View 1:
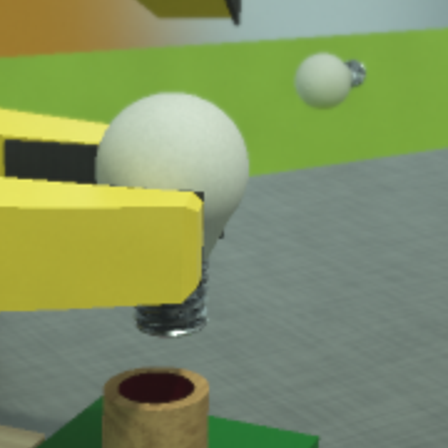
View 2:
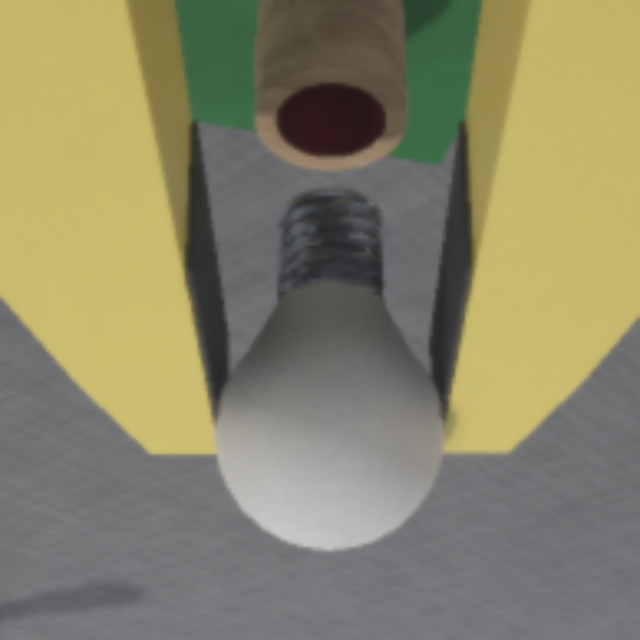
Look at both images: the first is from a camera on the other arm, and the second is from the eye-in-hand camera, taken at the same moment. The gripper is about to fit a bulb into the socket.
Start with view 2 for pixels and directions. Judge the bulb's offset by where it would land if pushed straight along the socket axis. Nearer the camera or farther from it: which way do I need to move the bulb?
Nearer the camera.

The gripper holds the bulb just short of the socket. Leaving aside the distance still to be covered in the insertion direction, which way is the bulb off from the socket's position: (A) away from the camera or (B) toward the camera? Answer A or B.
A

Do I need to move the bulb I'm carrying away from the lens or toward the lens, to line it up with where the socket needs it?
I need to move it toward the lens.
